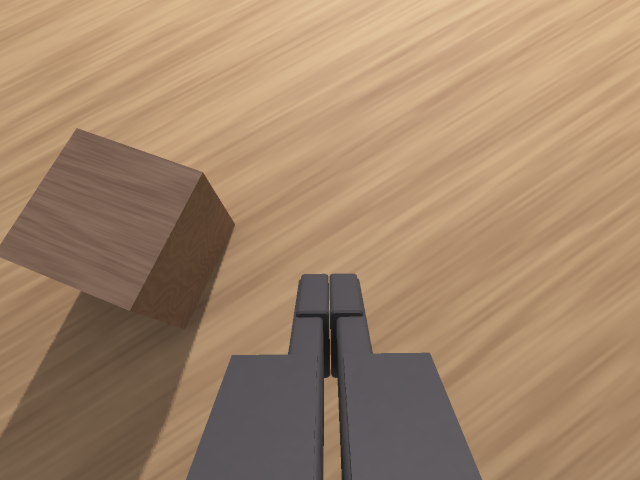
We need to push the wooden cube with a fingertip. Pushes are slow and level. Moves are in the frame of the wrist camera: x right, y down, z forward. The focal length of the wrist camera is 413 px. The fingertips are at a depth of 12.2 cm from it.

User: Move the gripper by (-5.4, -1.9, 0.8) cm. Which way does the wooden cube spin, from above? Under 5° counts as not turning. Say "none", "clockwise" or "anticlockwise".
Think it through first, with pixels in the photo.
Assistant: The push goes from (329, 302) to (157, 238).
In the photo, it goes mostly left.
The center of mass is at (135, 236). Projected to the push's height, it's at (112, 220).
The push's line passes through the center of mass.
Pushing left, through the center of mass, slides it with almost no turn.
Answer: none
